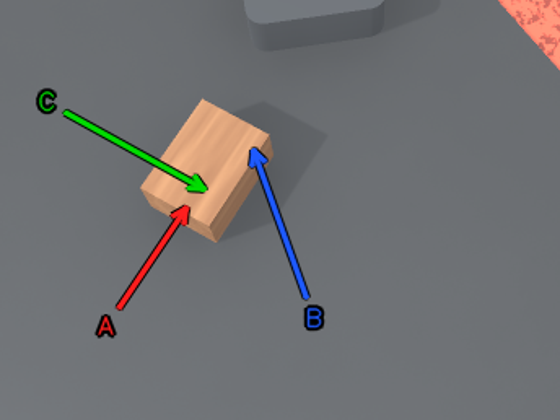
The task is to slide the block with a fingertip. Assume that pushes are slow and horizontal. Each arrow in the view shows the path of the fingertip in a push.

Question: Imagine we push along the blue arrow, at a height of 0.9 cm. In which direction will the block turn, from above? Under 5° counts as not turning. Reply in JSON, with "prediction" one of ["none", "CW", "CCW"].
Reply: {"prediction": "CCW"}
